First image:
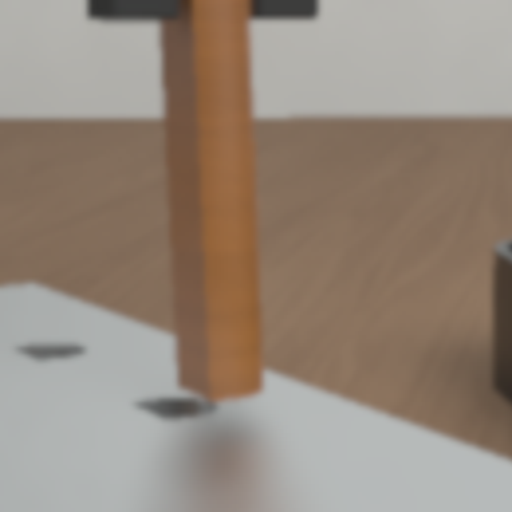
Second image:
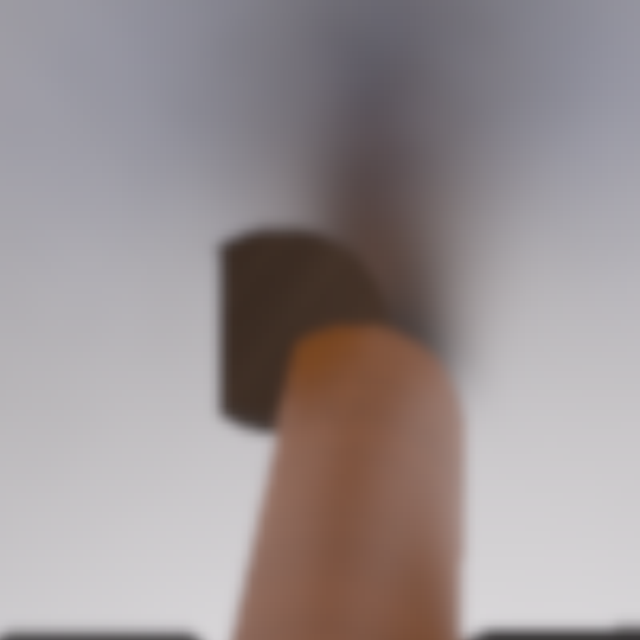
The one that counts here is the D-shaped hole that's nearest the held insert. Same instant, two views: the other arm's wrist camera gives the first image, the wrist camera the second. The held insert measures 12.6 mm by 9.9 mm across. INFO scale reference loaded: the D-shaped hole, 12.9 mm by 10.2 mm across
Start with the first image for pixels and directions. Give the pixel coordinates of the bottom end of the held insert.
(217, 390)
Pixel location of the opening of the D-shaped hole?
(171, 408)
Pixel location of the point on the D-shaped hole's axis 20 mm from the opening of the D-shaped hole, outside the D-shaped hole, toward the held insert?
(166, 262)
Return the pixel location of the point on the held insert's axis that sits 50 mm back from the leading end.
(200, 8)
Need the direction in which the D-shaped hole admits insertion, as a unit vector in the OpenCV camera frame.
[0.02, 0.96, 0.28]
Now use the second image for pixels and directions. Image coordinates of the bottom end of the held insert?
(358, 429)
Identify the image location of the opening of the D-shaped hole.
(280, 332)
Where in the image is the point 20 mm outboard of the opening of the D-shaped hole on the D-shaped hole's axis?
(263, 429)
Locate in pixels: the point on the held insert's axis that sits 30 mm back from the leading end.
(335, 606)
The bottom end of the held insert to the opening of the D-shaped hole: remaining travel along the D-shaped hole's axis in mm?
3 mm
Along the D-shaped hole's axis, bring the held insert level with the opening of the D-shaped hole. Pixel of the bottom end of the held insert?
(359, 415)
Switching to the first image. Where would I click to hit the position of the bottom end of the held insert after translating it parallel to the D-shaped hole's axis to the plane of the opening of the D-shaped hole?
(218, 411)
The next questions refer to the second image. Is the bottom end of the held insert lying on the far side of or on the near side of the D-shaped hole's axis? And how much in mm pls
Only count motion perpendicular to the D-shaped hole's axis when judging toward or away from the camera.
far side, 4 mm
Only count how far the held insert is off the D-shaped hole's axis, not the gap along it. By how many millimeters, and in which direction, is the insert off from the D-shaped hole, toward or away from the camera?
4 mm away from the camera
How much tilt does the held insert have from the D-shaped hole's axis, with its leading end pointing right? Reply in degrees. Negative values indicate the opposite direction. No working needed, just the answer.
1
